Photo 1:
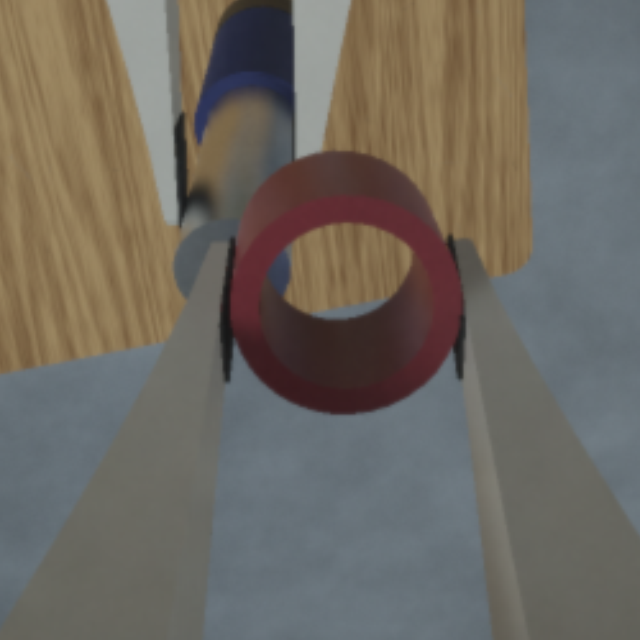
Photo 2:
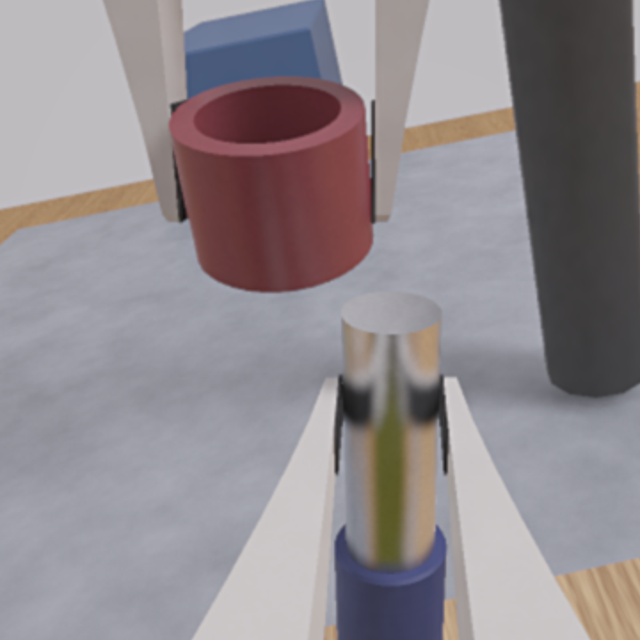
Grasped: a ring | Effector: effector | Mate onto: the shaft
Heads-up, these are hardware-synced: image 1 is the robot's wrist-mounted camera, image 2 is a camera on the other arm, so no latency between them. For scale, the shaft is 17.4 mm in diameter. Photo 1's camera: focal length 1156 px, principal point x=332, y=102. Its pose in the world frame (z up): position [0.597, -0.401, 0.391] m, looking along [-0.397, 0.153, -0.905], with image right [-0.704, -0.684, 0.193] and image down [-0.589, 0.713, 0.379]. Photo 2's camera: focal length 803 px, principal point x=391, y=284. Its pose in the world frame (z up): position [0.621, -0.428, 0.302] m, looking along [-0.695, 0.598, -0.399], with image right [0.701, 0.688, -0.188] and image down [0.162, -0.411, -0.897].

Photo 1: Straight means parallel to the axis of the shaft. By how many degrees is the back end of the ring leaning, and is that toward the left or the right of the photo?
2°, toward the right.

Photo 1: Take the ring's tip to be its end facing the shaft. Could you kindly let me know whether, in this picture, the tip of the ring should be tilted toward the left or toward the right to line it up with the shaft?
The tip should be tilted toward the right.

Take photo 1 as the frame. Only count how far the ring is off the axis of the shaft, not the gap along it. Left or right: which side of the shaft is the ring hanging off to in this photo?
right

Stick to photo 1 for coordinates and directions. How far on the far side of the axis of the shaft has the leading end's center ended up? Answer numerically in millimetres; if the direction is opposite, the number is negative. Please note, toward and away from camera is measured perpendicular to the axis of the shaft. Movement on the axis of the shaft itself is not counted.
-15.8

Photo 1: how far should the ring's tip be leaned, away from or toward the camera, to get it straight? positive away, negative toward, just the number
-12°

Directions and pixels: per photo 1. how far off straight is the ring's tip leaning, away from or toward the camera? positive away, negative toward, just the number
+12°

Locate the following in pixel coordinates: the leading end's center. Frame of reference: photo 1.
x=337, y=247

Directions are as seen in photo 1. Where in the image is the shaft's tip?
x=231, y=270

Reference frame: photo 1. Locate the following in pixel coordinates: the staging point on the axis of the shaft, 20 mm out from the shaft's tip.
x=219, y=351

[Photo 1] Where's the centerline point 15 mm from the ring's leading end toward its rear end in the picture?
x=344, y=289

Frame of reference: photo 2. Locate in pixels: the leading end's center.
x=285, y=242

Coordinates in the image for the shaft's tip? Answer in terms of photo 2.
x=391, y=311

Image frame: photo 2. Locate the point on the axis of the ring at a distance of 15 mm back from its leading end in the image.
x=273, y=149

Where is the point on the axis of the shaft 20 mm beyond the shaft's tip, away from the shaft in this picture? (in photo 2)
x=392, y=200

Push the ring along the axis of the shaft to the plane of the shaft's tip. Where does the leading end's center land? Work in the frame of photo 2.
x=291, y=350

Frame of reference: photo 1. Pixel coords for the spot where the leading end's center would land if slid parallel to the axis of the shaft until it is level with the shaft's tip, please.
x=337, y=182

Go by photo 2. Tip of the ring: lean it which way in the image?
Left

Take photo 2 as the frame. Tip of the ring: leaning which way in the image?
Right
